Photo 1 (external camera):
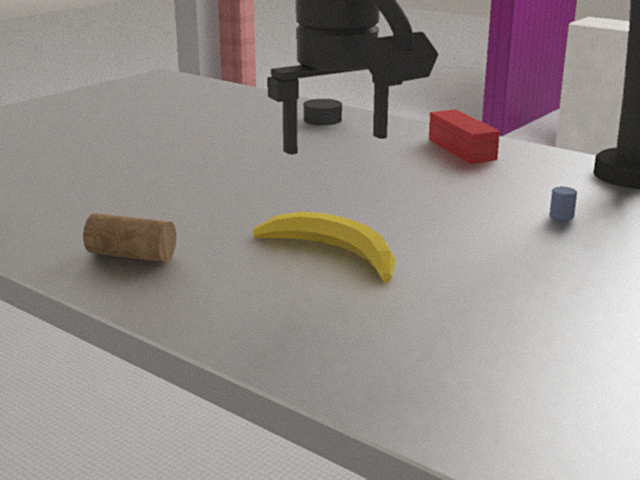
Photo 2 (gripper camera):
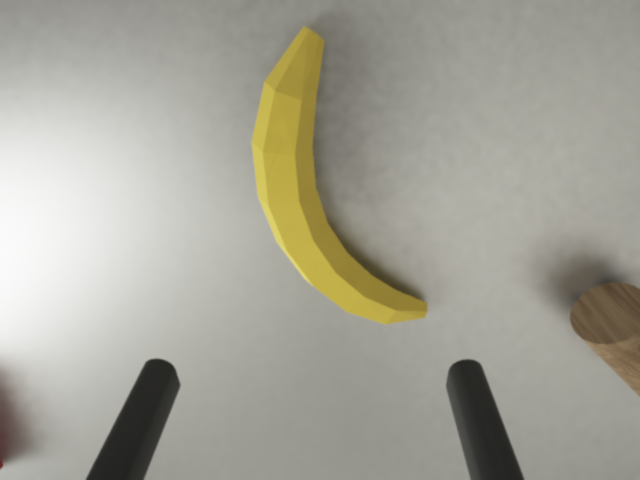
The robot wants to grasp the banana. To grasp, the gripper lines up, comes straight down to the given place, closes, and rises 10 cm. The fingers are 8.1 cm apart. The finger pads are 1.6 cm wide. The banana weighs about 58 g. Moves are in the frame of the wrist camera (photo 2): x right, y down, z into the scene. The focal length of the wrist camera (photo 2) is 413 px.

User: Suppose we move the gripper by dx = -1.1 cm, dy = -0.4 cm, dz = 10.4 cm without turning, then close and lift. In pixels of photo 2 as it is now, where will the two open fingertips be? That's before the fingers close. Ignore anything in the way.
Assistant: (222, 307) and (368, 306)

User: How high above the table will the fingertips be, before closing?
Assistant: 0.7 cm

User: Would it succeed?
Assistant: No.

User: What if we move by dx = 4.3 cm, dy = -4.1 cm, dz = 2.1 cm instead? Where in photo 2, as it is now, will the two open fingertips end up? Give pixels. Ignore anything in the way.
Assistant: (318, 242) and (551, 239)

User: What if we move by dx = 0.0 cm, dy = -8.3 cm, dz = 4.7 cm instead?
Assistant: (216, 142) and (411, 137)

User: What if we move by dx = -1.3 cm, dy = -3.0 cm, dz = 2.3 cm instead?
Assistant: (162, 271) and (388, 269)

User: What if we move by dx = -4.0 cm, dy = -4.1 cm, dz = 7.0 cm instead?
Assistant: (144, 242) and (314, 240)
